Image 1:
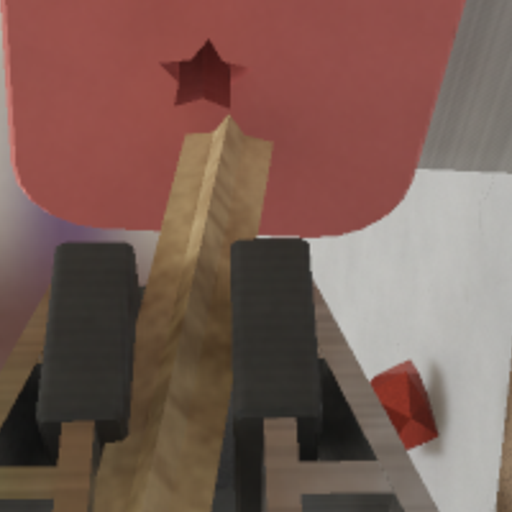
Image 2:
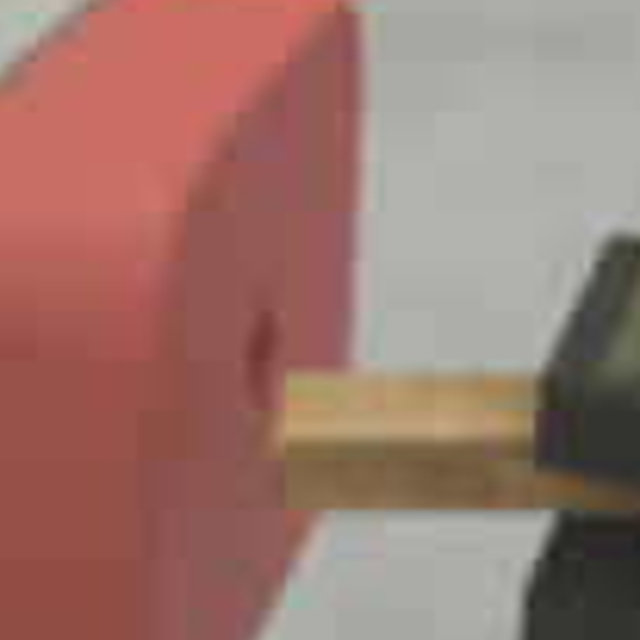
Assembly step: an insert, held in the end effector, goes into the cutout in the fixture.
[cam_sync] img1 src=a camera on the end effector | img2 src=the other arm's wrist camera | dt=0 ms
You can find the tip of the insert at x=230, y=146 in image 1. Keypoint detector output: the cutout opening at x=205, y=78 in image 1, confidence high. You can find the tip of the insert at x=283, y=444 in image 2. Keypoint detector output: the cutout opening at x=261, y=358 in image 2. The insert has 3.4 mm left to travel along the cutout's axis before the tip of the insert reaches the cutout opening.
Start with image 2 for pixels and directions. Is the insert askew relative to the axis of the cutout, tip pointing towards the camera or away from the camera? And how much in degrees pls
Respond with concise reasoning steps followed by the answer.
If it were straight, the insert would be seen about 78° from end-on
It's seen about 74° from end-on
Its back end leans 78 - 74 = 4° towards the camera, so its tip points away from the camera
Answer: Away, 4°
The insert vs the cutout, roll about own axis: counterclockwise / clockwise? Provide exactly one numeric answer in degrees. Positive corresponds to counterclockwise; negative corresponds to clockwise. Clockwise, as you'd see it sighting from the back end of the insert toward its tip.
5
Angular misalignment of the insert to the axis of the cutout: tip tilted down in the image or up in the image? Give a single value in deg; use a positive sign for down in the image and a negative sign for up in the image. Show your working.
Tip at x=283, y=444
10 mm back along its center line: x=424, y=443
If it were straight, that would be at x=424, y=465
The difference has a component of 21.9 px up in the image
At about 14.62 px/mm, that's 21.9 / 14.62 = 1.5 mm
Its back end leans asin(1.5 / 10) = 9° that way, so its tip points down in the image
Answer: 9
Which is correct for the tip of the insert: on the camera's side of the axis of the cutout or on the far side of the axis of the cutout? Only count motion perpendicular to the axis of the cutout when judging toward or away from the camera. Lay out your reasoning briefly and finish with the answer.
Image 2: tip at x=283, y=444, cutout at x=261, y=358
Image 1: tip at x=230, y=146, cutout at x=205, y=78
Let g be the gap along the axis, d the offset away from image 2's camera, and s the offset downward in image 2
s ≈ 5.8 mm
In image 2 it looks 2.3 mm out along the axis: 0.97 g + 0.22 d = 2.3
In image 1 it looks 7.3 mm out along the axis: 0.64 g - 0.65 d + 0.41 s = 7.3
Solving: g = 3.3 mm, d = -4.3 mm
Answer: Camera's side
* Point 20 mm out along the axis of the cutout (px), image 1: x=206, y=216
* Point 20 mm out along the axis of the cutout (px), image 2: x=538, y=399
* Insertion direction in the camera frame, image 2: [-0.95, -0.17, 0.25]
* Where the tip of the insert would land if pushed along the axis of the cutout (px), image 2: x=236, y=437
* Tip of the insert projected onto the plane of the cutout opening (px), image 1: x=229, y=124
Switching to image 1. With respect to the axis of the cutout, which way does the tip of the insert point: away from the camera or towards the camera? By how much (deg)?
Away, 1°
